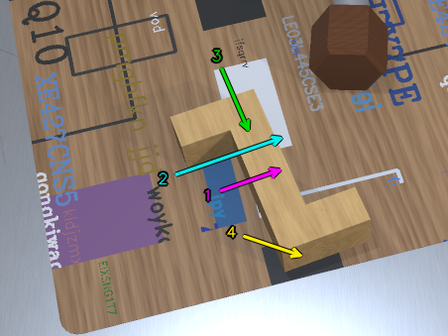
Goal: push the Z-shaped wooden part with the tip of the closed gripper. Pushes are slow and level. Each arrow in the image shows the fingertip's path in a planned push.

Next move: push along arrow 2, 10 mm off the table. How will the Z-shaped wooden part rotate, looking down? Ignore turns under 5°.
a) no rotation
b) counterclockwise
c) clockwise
c
